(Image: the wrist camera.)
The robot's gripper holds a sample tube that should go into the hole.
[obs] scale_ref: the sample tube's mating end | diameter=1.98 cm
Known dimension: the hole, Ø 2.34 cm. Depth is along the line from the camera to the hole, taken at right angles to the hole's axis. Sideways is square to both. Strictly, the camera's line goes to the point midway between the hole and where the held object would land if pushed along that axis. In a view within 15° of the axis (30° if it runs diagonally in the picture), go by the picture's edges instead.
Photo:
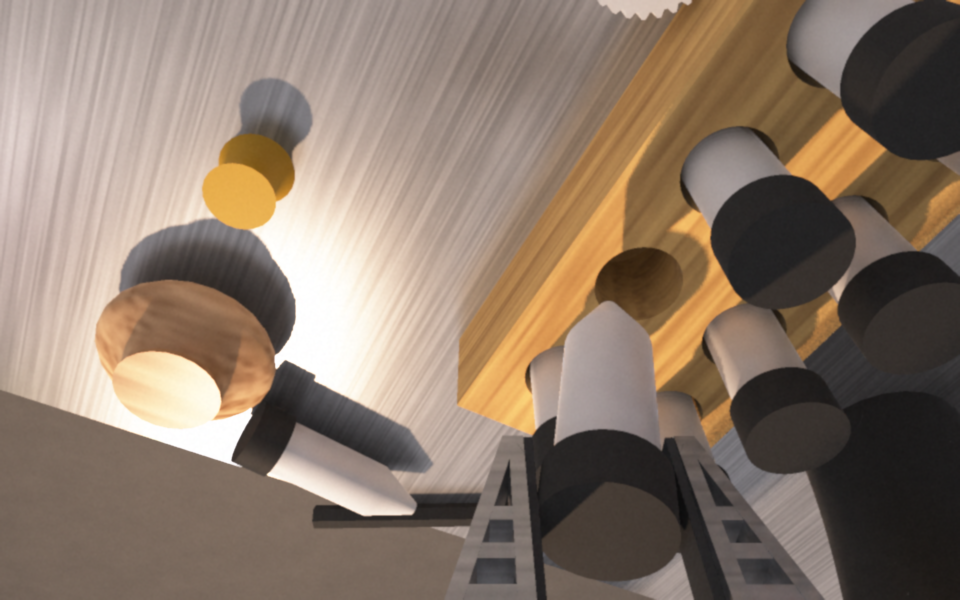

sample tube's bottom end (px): (608, 309)
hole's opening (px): (638, 285)
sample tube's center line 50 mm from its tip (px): (606, 447)
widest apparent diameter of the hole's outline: 90 px
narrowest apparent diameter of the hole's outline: 71 px
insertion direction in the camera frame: [0.00, -0.58, 0.82]
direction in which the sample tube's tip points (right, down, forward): [0.16, -0.52, 0.84]
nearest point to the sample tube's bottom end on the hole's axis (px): (647, 311)
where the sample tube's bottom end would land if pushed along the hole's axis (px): (601, 283)

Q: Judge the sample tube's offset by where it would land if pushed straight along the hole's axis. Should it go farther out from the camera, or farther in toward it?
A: Farther out from the camera, 4.1 mm.

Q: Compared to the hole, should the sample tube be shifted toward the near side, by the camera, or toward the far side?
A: Toward the far side, 4.1 mm.

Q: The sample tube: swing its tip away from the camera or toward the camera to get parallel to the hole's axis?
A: toward

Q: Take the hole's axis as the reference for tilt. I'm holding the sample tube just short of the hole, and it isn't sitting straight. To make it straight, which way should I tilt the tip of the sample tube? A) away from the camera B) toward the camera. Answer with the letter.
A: B

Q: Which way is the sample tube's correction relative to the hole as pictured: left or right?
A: Right

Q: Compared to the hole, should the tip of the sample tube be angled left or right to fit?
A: Left.

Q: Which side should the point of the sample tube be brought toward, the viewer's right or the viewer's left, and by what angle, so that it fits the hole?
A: The viewer's left, 8°
